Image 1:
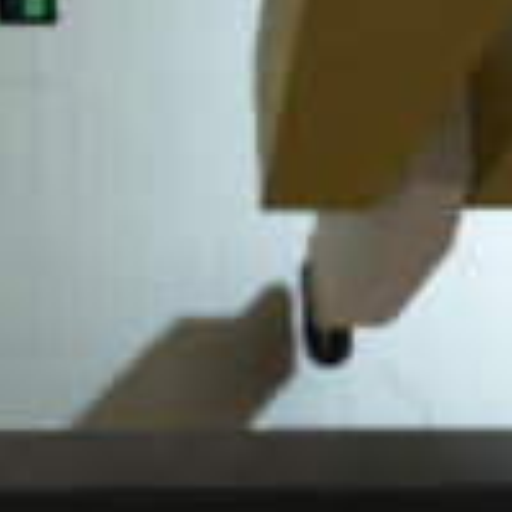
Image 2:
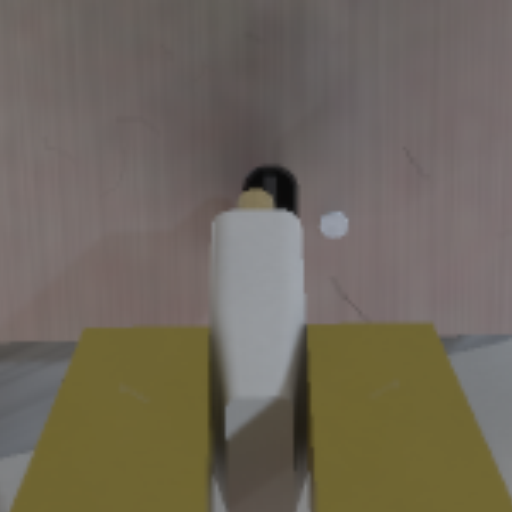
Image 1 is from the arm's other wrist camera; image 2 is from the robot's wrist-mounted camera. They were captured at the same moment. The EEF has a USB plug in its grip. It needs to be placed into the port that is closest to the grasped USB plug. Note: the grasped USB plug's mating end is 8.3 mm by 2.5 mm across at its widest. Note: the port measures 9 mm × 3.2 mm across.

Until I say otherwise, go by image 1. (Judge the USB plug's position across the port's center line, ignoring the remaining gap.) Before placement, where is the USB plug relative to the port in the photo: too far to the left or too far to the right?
It's too far to the left.
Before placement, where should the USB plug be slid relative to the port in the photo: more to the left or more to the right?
It should be slid more to the right.
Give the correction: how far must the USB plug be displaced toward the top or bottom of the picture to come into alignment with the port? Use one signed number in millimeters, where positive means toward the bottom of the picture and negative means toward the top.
+0.9 mm
